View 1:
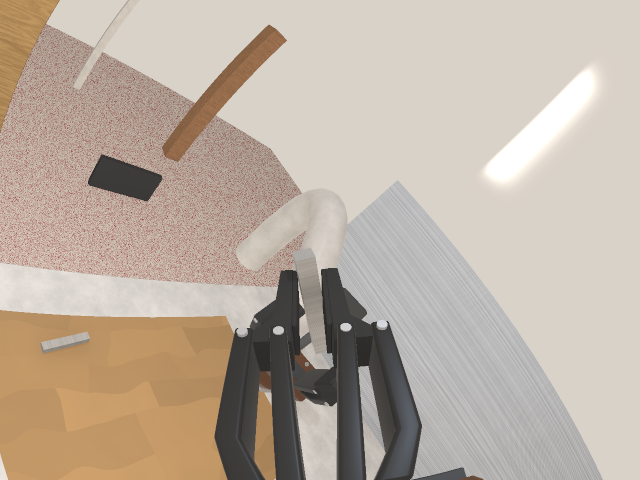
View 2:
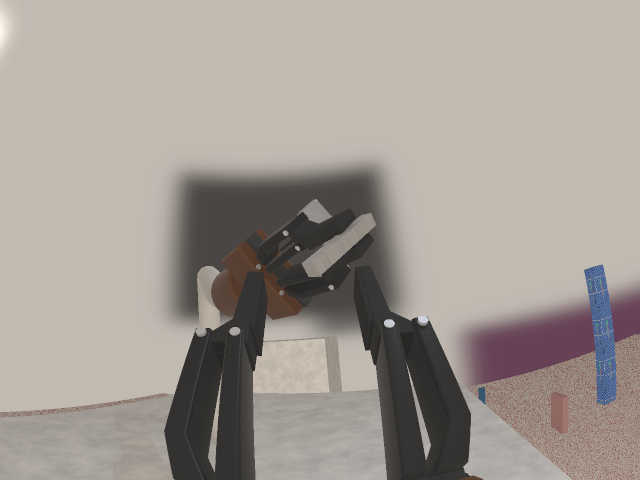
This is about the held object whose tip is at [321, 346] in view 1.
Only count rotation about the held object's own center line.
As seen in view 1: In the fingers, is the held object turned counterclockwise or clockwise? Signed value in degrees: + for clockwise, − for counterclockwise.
-11
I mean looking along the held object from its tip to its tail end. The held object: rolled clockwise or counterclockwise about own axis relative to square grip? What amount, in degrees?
11 degrees clockwise
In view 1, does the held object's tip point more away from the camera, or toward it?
Away
